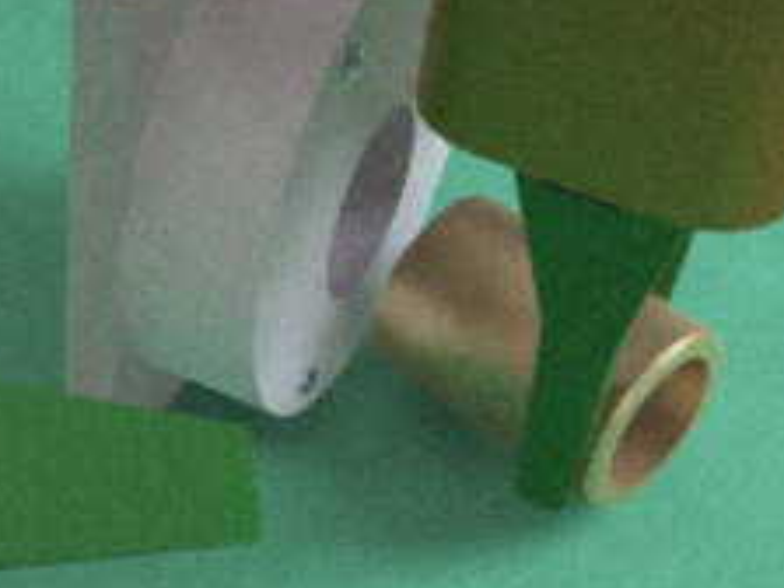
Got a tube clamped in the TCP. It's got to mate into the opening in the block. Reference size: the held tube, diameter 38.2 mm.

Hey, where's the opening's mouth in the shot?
[371, 203]
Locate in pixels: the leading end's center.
[440, 282]
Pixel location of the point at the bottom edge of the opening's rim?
[335, 299]
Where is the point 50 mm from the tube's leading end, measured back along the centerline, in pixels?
[644, 415]
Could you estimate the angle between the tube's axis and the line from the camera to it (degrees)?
62 degrees
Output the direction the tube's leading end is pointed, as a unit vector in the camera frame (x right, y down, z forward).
[-0.67, -0.54, 0.50]
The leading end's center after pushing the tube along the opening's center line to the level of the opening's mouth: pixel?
[374, 257]
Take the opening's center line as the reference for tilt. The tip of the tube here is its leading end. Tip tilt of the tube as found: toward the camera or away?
As found, the tip is tilted 16° away from the camera.
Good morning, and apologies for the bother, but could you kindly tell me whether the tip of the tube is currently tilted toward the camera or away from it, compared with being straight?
Away
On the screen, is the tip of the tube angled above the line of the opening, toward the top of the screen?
Yes
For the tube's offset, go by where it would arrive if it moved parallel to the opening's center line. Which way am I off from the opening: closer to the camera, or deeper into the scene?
Deeper into the scene.
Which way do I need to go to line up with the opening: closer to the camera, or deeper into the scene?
Closer to the camera.
